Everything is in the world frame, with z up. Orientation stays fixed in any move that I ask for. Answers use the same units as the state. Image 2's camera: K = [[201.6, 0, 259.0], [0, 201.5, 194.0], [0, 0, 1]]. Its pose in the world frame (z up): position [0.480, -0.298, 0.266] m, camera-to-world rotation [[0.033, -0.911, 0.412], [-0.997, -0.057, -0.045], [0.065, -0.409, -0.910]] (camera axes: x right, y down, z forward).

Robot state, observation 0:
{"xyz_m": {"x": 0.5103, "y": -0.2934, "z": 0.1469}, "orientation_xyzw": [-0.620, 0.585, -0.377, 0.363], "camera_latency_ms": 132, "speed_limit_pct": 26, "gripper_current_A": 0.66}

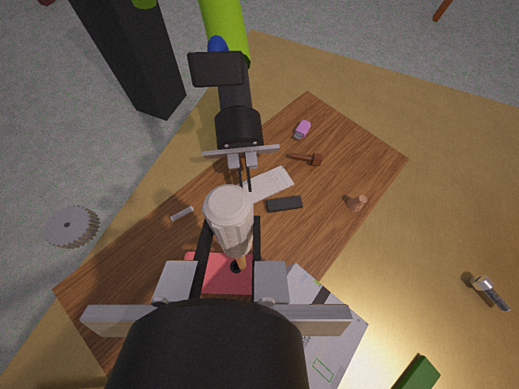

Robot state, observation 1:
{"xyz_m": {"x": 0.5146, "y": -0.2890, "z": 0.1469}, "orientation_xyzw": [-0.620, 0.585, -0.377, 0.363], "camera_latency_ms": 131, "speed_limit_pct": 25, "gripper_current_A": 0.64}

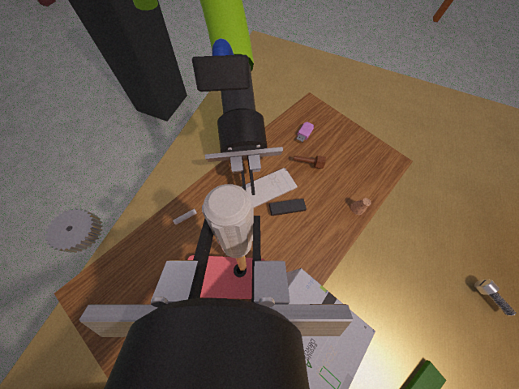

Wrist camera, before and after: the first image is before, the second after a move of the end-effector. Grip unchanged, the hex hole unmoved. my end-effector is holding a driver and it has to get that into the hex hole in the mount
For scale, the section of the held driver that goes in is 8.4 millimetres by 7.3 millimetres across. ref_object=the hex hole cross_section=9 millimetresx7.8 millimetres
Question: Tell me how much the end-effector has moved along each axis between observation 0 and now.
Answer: {"x": 0.0043, "y": 0.0044, "z": 0.0000}
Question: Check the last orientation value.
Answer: [-0.620, 0.585, -0.377, 0.363]
